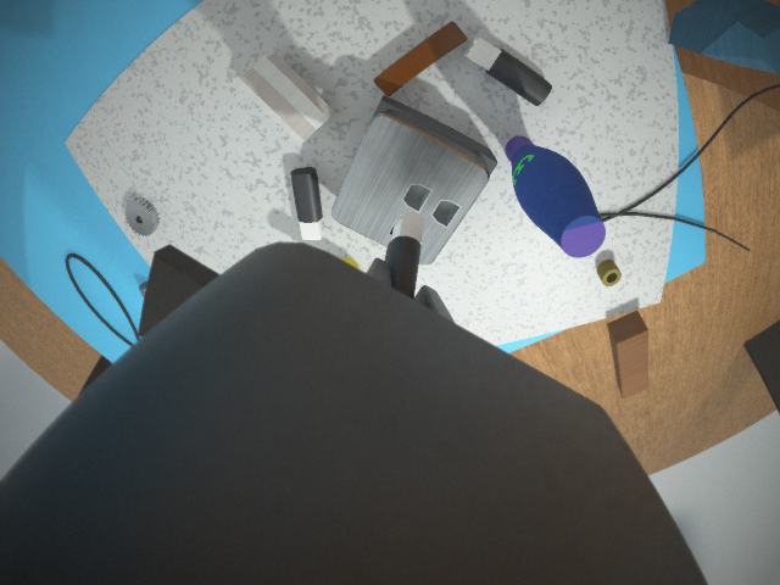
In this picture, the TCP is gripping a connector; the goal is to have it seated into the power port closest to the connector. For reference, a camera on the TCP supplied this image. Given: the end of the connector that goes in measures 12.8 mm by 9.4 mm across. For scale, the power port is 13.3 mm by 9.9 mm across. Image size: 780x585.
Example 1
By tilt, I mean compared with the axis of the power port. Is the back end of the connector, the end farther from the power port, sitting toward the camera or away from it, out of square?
Away from it
